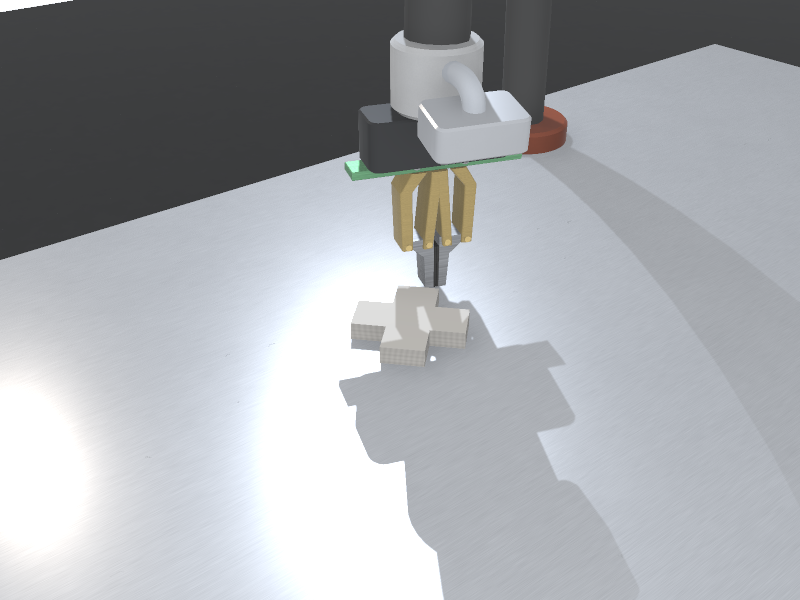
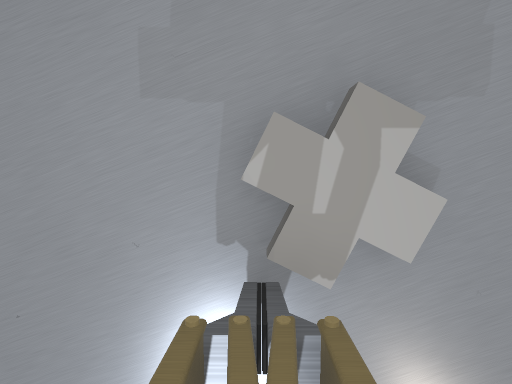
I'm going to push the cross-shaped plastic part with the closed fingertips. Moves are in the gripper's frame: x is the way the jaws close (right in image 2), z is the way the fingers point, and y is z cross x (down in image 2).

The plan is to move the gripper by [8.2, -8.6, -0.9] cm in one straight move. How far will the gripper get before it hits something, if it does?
About 0.9 cm
